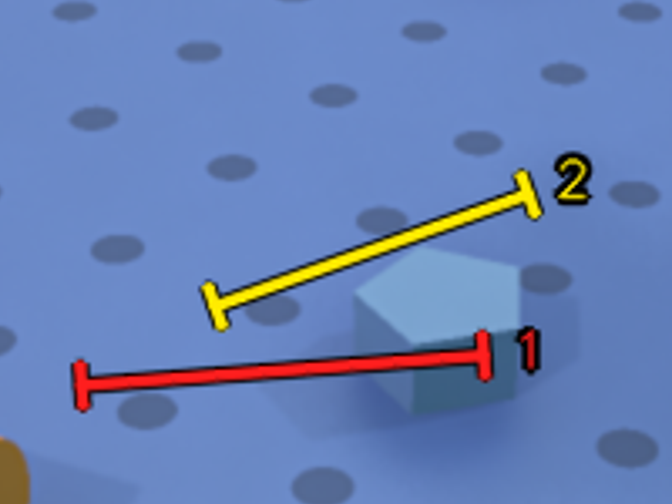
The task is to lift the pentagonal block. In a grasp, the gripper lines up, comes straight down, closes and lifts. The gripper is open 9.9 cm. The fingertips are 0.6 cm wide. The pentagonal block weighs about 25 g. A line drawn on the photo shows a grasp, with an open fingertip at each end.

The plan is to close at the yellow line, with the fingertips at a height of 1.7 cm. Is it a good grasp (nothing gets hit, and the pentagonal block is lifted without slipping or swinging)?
No.
